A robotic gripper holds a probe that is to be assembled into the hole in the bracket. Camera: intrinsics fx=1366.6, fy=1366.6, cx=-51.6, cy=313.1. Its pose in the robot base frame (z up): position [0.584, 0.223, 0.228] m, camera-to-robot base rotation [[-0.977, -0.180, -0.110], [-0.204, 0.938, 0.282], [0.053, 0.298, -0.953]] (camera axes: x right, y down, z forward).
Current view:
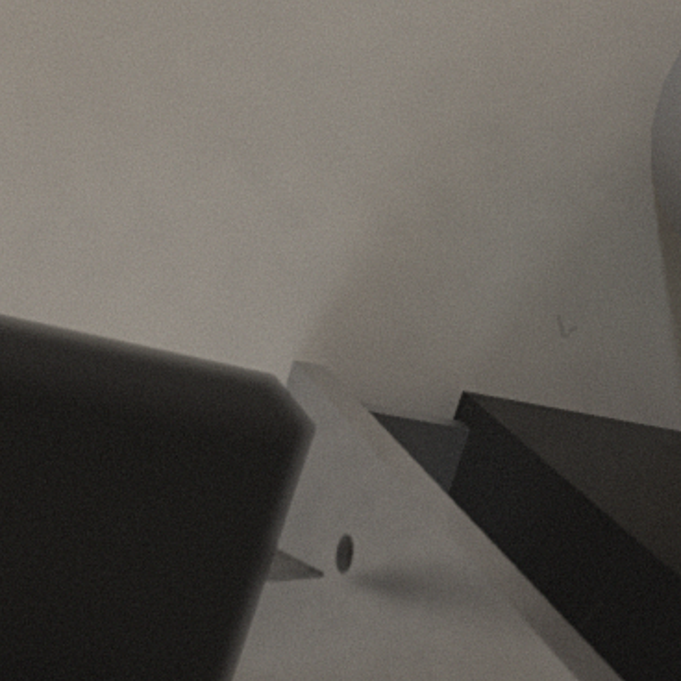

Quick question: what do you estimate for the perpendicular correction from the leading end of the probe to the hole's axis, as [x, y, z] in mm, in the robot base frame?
[0.0, -3.0, 0.0]

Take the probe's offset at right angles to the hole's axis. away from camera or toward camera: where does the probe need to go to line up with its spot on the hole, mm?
toward camera, 1.3 mm

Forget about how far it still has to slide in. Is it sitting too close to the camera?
No

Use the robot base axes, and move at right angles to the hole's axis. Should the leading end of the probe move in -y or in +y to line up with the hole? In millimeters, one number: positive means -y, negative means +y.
+3.0

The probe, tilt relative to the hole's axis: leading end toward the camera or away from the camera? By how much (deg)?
0 degrees

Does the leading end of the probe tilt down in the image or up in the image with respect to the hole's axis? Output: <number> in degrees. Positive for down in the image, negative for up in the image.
+2

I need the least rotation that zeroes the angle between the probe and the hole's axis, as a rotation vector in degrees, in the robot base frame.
[0, -1, 2]

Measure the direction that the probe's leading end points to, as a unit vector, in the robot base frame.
[-1.00, 0.03, 0.02]
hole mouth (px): [344, 553]
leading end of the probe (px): [322, 575]
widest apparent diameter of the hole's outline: 41 px
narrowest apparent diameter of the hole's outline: 17 px
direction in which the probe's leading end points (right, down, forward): [0.97, 0.21, 0.10]
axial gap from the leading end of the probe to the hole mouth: 1.7 mm
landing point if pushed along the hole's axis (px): [336, 577]
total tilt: 2 degrees
